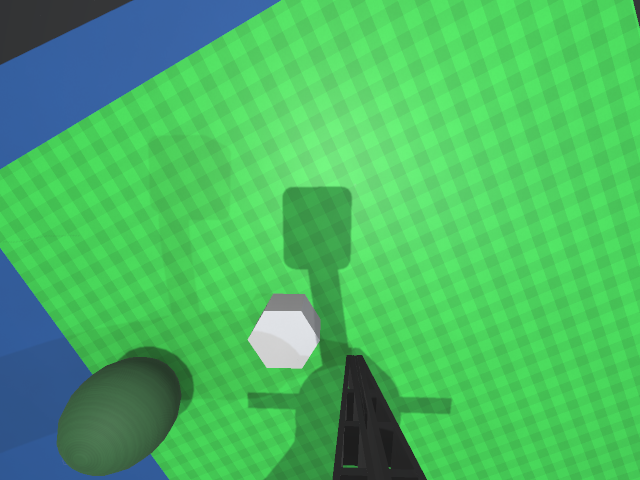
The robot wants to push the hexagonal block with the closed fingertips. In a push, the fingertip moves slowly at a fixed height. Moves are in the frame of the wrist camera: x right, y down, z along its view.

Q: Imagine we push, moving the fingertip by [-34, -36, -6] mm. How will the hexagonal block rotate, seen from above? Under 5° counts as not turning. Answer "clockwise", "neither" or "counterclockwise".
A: counterclockwise

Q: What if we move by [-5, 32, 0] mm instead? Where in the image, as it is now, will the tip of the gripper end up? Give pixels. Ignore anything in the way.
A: [345, 419]
